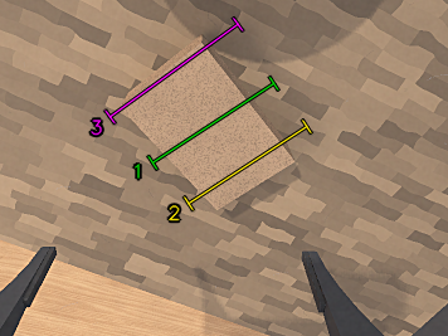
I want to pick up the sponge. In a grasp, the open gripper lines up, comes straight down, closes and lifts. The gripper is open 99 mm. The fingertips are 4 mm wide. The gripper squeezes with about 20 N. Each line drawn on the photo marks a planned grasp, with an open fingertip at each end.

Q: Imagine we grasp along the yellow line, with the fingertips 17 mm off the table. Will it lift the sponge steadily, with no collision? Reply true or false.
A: true
